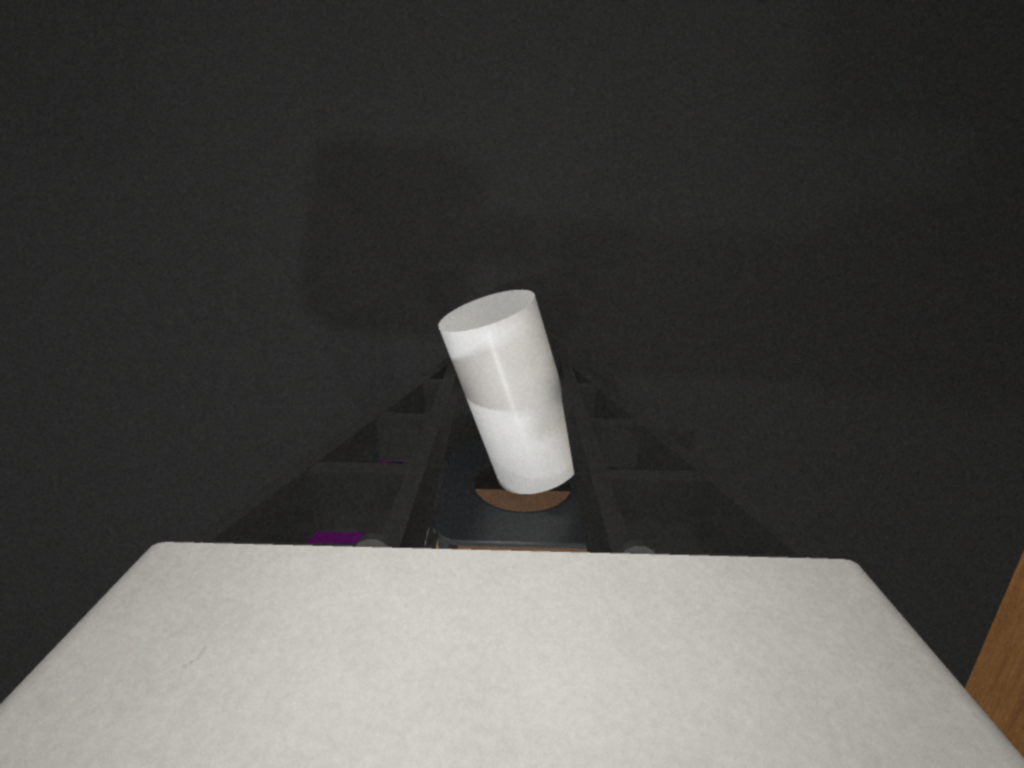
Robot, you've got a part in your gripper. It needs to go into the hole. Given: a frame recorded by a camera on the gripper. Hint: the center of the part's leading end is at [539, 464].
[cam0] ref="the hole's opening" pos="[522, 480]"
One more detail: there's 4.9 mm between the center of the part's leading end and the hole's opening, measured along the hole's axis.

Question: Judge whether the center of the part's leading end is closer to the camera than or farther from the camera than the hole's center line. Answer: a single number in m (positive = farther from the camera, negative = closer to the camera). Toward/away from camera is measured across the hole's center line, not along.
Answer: +0.0026

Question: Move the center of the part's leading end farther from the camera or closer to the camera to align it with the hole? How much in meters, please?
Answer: closer, 0.0026 m

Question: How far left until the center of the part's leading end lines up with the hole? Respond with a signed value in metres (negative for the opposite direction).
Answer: +0.0054

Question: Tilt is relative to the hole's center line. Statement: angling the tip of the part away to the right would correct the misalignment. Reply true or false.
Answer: false

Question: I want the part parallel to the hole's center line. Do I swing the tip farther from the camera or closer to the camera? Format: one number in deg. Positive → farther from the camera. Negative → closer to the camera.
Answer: -5.5

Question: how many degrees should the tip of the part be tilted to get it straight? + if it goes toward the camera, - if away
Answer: +5.5°
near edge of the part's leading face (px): [539, 492]
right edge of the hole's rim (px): [570, 483]
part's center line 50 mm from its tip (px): [493, 330]
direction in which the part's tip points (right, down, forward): [0.29, 0.86, 0.42]
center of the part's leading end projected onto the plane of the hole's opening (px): [538, 477]
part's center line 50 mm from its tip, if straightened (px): [546, 319]
